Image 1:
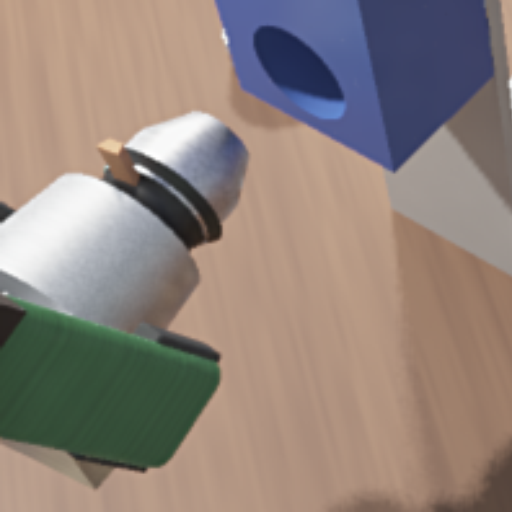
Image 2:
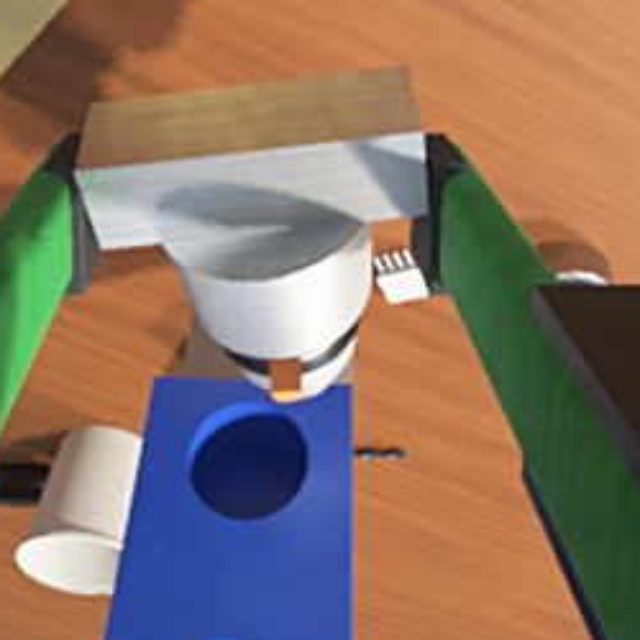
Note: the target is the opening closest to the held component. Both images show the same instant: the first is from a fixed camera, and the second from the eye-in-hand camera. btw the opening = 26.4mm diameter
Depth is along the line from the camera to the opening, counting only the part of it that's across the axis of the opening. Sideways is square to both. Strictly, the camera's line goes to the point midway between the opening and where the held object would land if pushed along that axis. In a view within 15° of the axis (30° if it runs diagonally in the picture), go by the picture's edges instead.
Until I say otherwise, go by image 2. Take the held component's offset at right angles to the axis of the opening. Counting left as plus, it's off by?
-12.6 mm

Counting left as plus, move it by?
12.6 mm

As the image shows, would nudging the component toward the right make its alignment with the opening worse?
Yes

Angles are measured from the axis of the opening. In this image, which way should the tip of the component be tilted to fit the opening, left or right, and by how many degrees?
Left, 5 degrees

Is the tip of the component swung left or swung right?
It's swung right.

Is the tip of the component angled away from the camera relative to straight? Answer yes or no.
no

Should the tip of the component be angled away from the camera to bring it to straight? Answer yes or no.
yes

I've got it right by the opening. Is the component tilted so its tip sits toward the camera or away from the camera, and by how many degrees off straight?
Tip toward the camera, 3°

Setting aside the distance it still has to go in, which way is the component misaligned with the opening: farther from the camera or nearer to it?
Farther
